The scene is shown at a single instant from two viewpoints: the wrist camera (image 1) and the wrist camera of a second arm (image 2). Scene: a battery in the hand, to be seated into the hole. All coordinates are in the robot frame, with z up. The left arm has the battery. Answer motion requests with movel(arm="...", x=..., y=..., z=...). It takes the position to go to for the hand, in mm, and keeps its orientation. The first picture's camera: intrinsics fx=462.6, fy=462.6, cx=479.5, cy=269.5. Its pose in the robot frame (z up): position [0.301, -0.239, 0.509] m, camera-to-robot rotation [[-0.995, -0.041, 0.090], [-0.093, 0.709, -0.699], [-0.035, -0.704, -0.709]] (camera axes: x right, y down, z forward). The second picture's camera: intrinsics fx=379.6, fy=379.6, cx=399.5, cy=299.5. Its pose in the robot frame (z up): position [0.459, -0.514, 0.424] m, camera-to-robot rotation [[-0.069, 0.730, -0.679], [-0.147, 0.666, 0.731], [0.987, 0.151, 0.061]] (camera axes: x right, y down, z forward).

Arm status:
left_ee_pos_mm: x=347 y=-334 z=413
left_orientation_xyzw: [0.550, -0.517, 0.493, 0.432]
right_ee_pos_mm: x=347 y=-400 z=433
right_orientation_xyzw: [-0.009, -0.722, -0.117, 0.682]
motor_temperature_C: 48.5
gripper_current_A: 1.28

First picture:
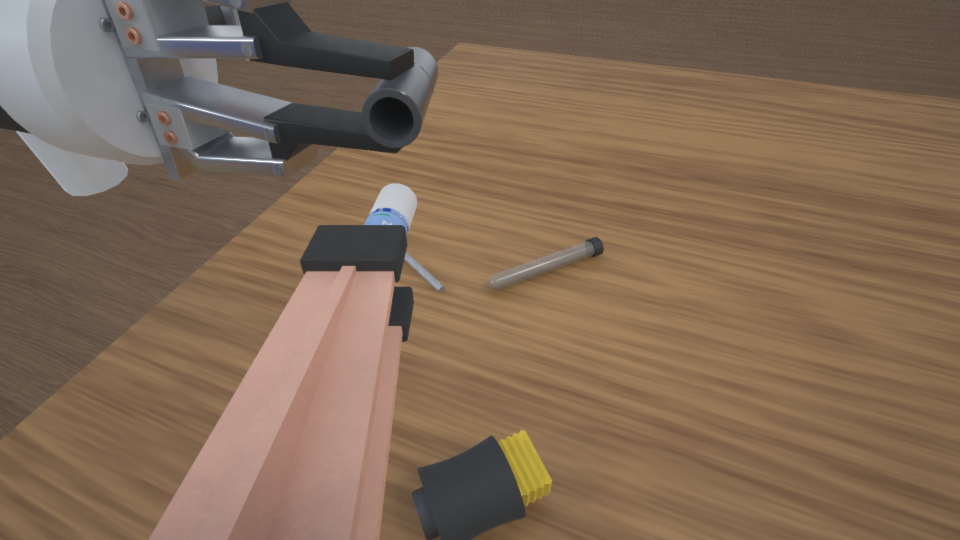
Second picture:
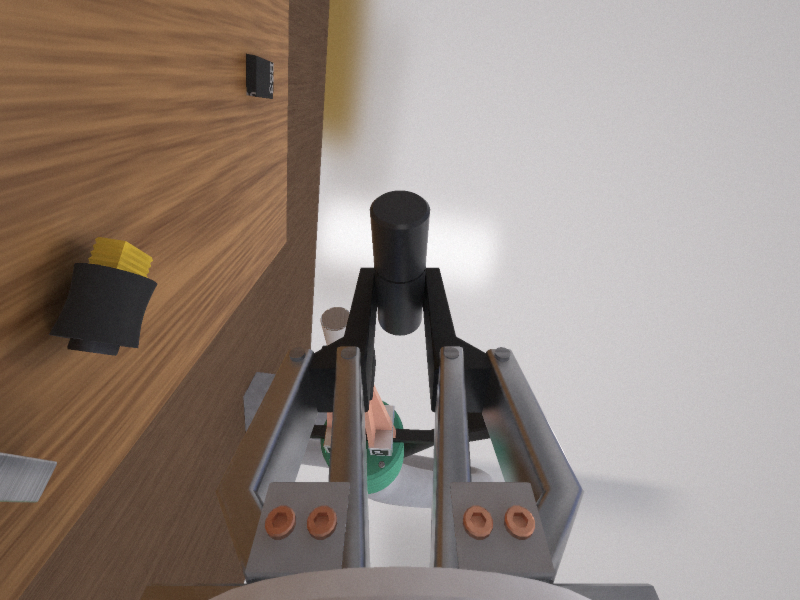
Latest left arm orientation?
[0.550, -0.517, 0.493, 0.432]
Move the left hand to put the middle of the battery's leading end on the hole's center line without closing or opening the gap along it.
movel(arm="left", x=346, y=-338, z=442)
